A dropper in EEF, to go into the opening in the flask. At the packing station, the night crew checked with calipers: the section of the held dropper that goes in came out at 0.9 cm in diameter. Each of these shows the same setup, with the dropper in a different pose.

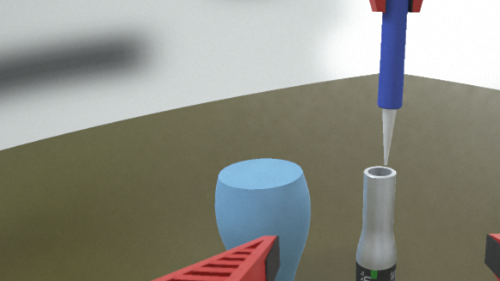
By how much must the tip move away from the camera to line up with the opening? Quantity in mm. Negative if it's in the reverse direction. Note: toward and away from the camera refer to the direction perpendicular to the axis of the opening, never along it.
-2.4
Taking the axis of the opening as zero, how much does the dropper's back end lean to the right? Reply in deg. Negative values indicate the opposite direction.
2
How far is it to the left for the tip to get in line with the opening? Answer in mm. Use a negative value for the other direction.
3.4

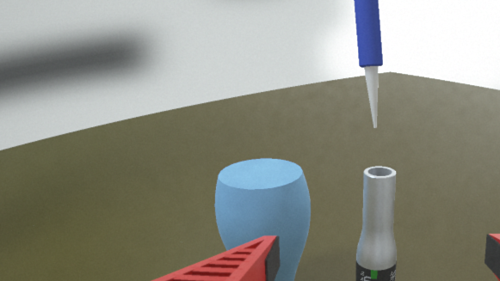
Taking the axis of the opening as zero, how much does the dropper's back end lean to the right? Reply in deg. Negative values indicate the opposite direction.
-5
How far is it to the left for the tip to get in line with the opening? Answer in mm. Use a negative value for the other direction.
-3.7

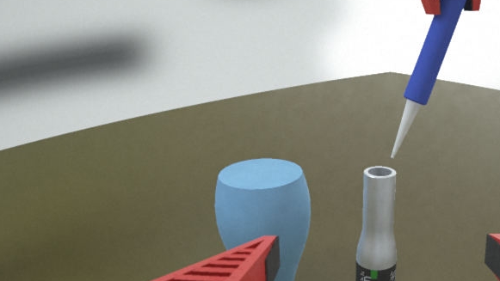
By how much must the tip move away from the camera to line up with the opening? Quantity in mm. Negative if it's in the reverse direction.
3.3
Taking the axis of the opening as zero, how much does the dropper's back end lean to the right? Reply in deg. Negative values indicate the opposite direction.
19
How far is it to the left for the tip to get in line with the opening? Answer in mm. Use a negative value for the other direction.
7.3

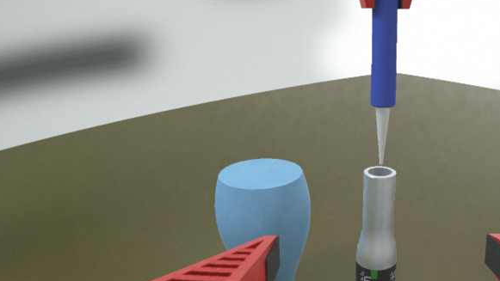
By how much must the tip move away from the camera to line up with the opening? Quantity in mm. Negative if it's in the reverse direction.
1.6
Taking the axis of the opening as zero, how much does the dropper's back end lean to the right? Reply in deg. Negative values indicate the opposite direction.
0
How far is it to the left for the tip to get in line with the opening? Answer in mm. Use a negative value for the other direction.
0.6

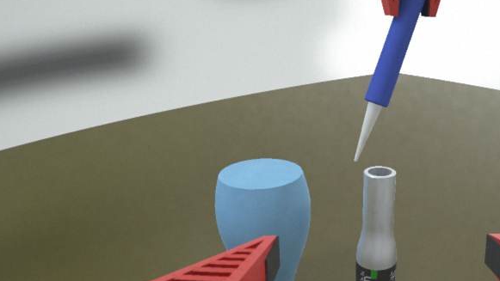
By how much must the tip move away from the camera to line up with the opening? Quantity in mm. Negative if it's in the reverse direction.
3.6
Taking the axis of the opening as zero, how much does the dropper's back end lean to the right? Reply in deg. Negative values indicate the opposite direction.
18
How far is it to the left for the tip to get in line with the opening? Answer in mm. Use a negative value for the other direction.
-15.5

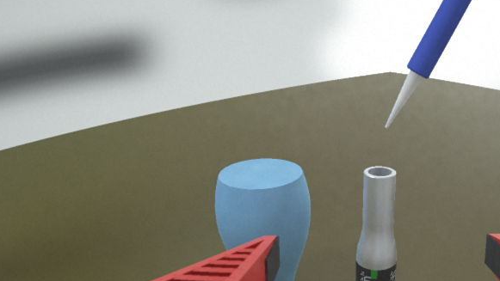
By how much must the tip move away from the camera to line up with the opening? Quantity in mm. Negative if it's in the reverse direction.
4.8
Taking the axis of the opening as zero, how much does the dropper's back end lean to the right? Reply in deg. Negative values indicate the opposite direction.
27
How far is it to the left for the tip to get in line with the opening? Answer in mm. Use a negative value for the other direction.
2.9

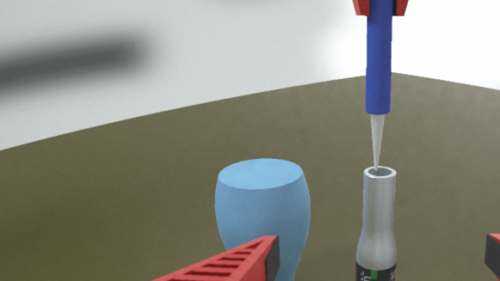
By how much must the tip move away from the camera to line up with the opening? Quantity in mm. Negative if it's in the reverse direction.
1.2
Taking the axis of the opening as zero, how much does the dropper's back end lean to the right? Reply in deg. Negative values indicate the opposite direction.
0
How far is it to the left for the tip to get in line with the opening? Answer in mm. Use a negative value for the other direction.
-2.5

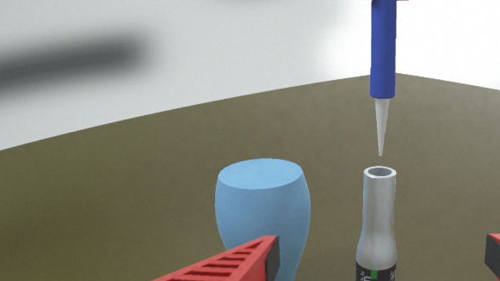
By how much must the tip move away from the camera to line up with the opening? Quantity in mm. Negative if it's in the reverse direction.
0.0
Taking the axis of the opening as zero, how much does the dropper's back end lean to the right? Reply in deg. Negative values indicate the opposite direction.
0
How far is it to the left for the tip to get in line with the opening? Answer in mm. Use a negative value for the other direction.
0.0
